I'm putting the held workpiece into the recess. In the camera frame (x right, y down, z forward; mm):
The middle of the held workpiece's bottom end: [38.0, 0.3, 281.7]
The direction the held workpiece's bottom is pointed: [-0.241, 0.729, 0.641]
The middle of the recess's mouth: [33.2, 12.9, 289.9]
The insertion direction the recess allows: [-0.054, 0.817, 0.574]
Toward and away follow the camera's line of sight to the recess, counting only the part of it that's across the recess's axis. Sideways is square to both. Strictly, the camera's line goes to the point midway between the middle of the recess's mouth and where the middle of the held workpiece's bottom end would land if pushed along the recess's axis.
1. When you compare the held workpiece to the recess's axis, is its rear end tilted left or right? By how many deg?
right, 11.8 degrees
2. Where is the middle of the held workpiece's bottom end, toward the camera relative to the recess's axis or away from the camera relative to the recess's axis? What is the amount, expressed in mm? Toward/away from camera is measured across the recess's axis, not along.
away, 1.3 mm
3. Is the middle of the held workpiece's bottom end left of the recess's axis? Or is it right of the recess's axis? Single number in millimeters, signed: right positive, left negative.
3.9
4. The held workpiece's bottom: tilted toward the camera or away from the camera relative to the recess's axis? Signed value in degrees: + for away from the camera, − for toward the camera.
4.0
